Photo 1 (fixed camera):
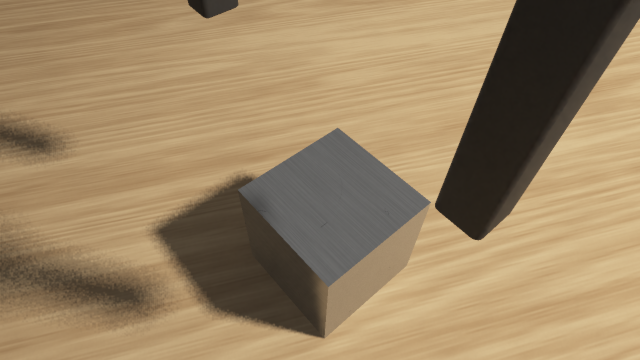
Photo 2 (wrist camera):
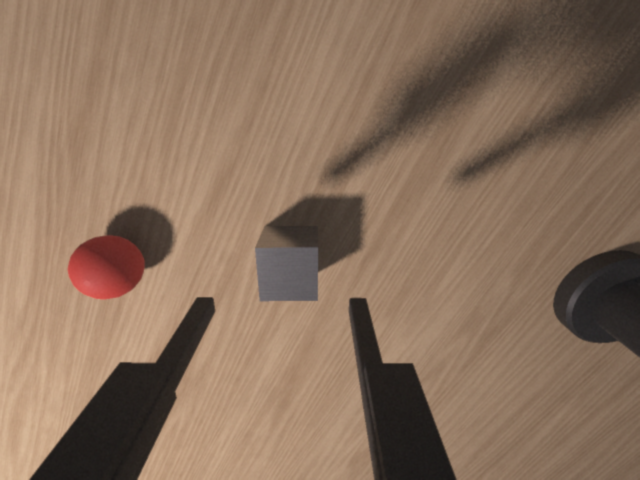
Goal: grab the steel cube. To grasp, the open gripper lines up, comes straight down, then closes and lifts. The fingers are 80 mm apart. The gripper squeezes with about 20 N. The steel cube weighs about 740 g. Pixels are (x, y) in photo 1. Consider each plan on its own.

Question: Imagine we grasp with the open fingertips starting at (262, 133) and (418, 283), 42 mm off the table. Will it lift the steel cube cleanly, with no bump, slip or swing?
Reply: Yes

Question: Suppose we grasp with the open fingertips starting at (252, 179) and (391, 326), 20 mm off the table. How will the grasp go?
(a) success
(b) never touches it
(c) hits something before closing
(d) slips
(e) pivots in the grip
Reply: a

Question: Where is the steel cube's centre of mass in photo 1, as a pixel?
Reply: (331, 231)

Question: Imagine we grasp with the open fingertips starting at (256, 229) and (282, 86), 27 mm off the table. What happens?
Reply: A finger hits the steel cube on the way in.

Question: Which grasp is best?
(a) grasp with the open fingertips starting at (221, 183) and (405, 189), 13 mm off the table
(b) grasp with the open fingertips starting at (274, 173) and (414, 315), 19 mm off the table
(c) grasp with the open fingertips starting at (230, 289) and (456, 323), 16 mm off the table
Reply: (b)

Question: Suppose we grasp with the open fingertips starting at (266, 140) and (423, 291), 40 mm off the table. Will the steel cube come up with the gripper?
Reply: Yes.

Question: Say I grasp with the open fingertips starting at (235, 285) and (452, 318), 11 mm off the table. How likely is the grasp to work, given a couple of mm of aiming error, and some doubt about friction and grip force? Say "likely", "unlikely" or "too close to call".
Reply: unlikely

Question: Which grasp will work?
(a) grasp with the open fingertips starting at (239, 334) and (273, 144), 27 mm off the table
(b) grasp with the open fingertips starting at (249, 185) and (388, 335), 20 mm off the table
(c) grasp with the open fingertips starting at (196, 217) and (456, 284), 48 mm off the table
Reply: (b)

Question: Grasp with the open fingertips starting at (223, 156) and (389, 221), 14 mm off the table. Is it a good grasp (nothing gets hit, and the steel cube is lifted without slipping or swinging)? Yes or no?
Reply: No
